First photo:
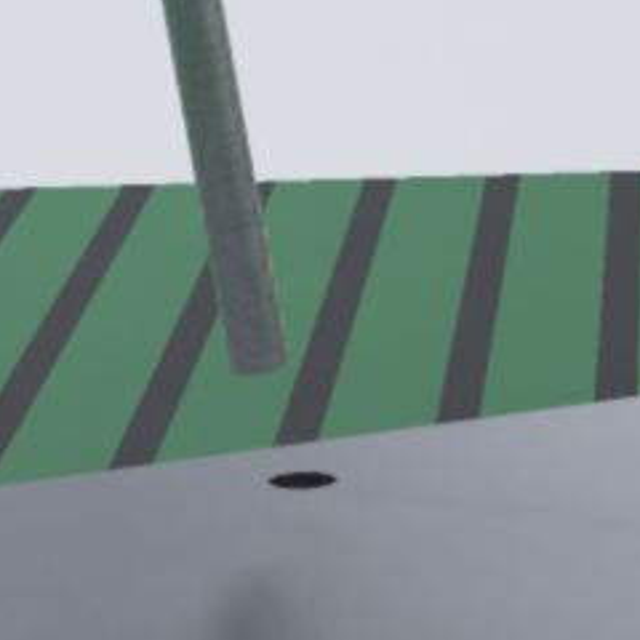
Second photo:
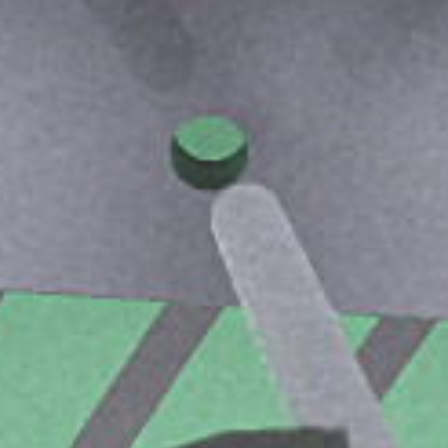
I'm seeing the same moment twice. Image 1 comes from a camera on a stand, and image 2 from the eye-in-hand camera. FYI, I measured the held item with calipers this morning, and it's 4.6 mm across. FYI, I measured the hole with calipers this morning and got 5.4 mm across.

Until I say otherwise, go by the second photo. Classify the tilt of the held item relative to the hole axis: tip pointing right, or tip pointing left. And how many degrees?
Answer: Left, 9°

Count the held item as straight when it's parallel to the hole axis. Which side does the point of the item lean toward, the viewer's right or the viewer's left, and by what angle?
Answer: The viewer's left, 9°

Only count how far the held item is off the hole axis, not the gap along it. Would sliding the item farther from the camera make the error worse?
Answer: Yes

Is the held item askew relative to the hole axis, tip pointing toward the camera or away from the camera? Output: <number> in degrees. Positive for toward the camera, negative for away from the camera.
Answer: 0
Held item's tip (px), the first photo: (259, 365)
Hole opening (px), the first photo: (302, 480)
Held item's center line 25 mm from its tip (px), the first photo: (202, 59)
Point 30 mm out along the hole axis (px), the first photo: (288, 104)
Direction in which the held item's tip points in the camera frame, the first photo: [0.21, 0.94, 0.26]
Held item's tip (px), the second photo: (246, 217)
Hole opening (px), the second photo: (208, 154)
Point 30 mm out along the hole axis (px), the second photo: (197, 313)
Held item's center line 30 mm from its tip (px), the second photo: (331, 409)
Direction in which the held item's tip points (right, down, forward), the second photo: [-0.24, -0.38, 0.89]
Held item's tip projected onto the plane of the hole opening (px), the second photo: (246, 174)
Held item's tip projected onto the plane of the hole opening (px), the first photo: (264, 481)

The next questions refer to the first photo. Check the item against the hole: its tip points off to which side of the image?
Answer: Right

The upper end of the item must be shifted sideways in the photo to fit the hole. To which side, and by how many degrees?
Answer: Right, 8°
